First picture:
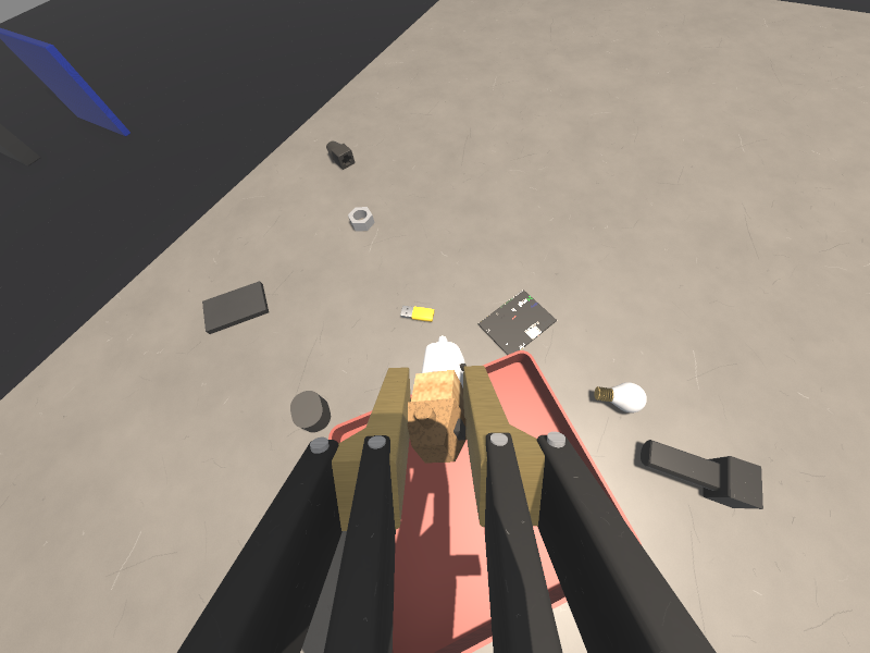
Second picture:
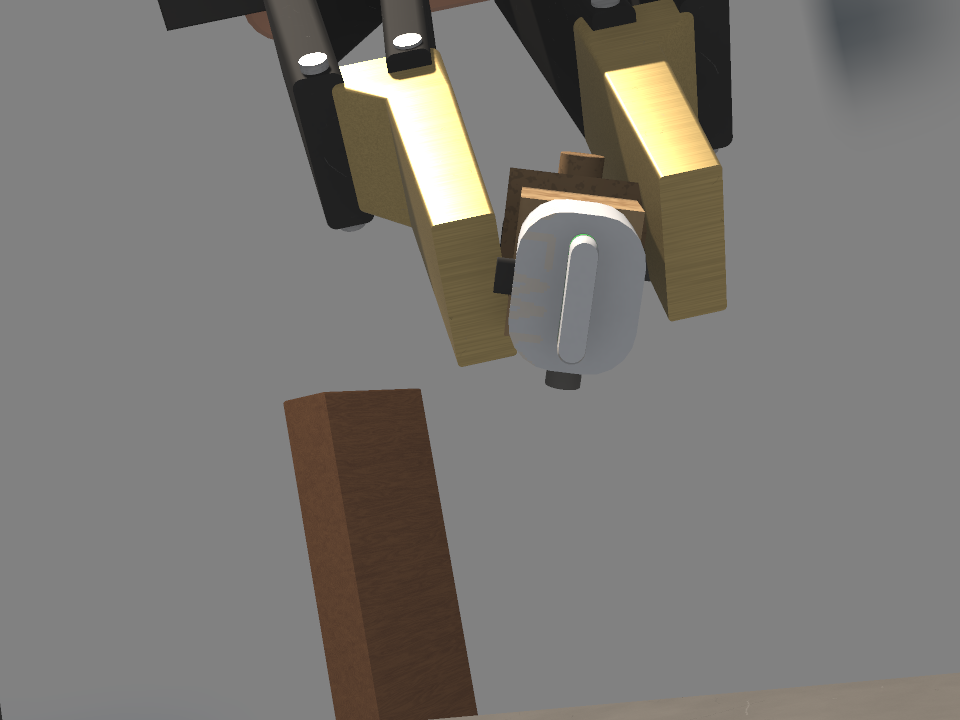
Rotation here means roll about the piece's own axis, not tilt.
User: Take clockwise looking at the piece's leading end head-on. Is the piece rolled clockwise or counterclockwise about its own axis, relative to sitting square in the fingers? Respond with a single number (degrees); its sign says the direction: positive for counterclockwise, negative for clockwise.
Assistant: -18
